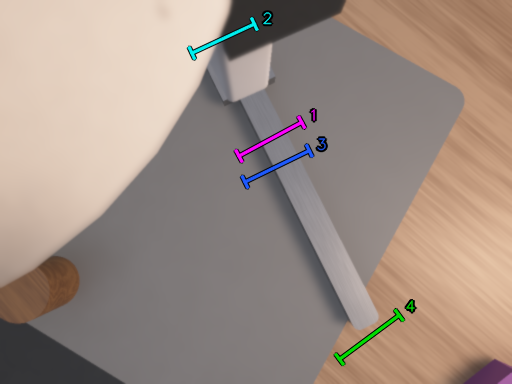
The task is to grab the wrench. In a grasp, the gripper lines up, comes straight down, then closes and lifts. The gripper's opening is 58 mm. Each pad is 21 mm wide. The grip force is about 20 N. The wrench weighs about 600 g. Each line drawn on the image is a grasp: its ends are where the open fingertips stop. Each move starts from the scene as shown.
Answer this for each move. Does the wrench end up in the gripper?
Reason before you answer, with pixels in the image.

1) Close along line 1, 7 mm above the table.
Open fingertips: (238, 156) and (301, 122)
Way in: clear.
The fingers overlap it by 6 mm from their tips.
Width at the pads: 21 mm
Once gripped, the pads press on it head-on.
Weight: about 600 g
Center of mass: (285, 163), 24 mm horizontally from the middle of where it's gripped
The pads can hold that.
Answer: Yes.

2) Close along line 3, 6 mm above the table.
Open fingertips: (245, 182) and (309, 150)
Way in: clear.
The fingers overlap it by 7 mm from their tips.
Width at the pads: 20 mm
Once gripped, the pads press on it head-on.
Weight: about 600 g
Center of mass: (285, 163), 2 mm horizontally from the middle of where it's gripped
The pads can hold that.
Answer: Yes.
